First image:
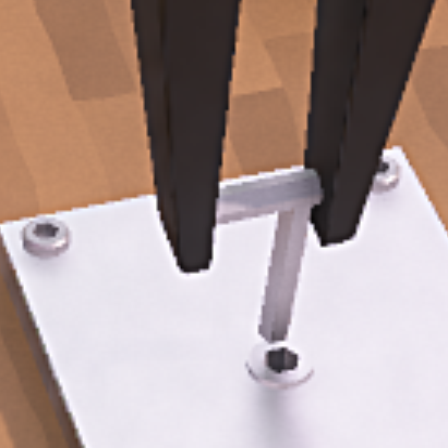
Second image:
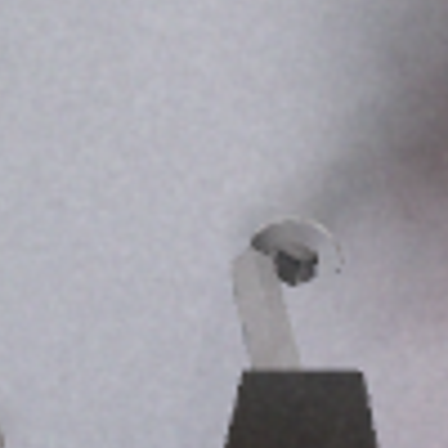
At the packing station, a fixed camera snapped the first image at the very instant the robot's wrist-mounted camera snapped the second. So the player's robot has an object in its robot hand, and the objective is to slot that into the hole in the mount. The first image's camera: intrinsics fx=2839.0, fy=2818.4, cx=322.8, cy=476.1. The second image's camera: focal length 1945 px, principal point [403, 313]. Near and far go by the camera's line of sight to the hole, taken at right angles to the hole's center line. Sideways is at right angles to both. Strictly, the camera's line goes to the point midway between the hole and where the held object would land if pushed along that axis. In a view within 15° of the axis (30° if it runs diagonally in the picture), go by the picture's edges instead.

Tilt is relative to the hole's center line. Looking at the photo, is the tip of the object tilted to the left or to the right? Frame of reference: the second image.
To the left.

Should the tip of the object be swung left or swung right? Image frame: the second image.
It should be swung right.

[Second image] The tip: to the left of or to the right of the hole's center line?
Left

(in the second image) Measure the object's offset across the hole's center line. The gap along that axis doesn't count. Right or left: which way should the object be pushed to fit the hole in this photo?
It should be pushed to the right.

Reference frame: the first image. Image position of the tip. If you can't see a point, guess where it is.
[273, 330]

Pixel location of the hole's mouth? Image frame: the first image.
[281, 360]

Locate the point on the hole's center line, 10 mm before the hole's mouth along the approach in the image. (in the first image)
[282, 301]

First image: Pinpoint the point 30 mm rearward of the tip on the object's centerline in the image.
[296, 203]

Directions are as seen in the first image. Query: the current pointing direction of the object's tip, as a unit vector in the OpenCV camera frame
[-0.10, 0.45, 0.89]

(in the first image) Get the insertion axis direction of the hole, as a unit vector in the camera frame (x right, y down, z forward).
[-0.03, 0.69, 0.72]

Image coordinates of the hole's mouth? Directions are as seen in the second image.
[293, 263]

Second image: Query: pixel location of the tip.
[251, 268]

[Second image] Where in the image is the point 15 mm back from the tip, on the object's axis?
[272, 353]

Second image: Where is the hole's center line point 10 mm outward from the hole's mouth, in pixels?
[273, 314]

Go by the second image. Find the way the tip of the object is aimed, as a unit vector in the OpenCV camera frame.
[-0.18, -0.48, 0.86]

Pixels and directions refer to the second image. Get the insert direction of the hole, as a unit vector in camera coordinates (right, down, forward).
[0.12, -0.46, 0.88]

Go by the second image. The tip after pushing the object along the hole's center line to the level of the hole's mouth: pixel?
[255, 259]

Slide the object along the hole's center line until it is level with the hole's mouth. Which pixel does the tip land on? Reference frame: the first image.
[273, 341]

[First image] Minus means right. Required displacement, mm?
-1 mm

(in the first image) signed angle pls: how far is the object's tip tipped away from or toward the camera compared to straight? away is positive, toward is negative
+17°

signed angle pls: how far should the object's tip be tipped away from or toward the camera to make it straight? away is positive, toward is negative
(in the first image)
-17°
